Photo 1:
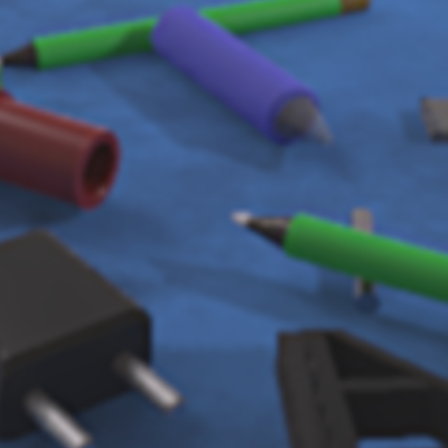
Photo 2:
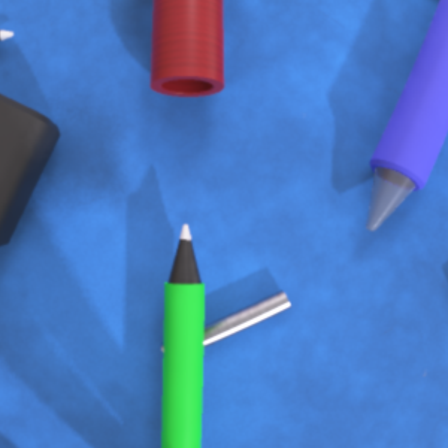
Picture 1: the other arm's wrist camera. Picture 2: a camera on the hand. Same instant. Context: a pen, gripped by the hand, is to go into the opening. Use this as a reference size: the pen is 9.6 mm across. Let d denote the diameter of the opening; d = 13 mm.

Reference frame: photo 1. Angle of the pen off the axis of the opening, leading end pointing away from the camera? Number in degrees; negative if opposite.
0
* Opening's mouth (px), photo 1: (98, 170)
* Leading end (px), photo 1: (233, 217)
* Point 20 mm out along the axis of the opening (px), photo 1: (175, 194)
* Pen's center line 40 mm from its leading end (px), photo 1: (408, 268)
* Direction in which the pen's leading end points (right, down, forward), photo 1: [-0.86, -0.19, 0.48]
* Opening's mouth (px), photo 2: (187, 87)
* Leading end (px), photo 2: (185, 224)
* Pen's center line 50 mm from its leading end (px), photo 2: (181, 421)
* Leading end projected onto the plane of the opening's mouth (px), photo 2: (187, 88)
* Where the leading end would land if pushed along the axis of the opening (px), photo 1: (99, 175)
